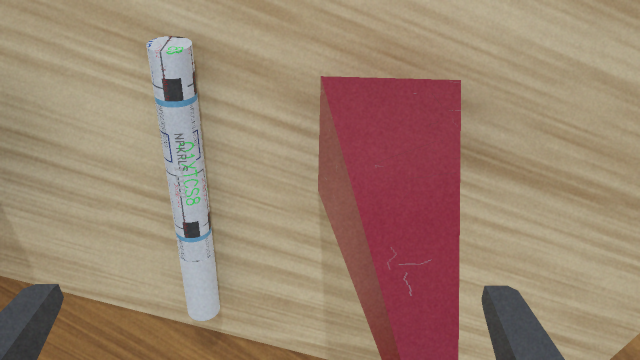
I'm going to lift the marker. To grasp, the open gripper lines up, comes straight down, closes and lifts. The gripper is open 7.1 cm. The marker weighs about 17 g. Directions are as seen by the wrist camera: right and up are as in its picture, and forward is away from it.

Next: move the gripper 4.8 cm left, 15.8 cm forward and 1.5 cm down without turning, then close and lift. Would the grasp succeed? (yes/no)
yes

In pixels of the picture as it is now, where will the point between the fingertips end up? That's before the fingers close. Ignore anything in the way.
[201, 252]
